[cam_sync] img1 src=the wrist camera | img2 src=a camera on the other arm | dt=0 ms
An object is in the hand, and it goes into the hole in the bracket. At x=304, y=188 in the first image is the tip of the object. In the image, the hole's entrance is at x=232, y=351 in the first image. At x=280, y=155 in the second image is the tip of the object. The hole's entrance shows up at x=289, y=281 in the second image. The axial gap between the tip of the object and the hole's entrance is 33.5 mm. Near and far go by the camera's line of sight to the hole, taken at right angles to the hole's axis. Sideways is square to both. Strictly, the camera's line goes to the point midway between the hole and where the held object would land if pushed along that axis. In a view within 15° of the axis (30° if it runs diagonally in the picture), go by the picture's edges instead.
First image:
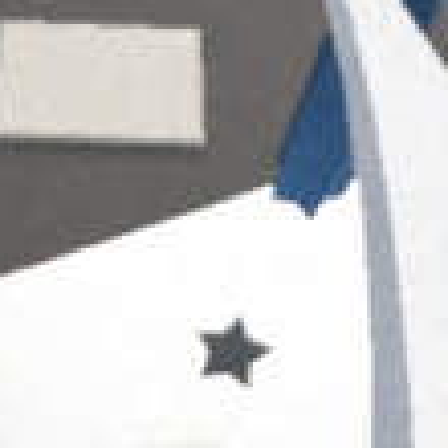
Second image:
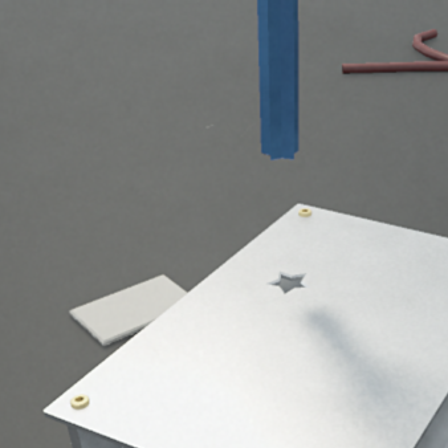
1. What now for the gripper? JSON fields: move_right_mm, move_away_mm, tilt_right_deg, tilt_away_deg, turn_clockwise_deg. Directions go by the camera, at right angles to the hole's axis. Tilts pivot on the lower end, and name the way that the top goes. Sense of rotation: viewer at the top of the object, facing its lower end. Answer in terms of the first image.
{"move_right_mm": -1.2, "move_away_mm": -7.9, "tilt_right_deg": -2, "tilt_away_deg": -2, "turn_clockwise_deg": -17}
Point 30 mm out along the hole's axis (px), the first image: x=269, y=253
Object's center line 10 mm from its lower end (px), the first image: x=324, y=144
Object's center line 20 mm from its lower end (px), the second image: x=279, y=76
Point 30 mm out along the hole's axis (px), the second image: x=285, y=180
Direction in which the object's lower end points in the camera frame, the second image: [-0.03, 0.86, 0.51]
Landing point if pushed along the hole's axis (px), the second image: x=285, y=267
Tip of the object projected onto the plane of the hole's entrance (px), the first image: x=259, y=305
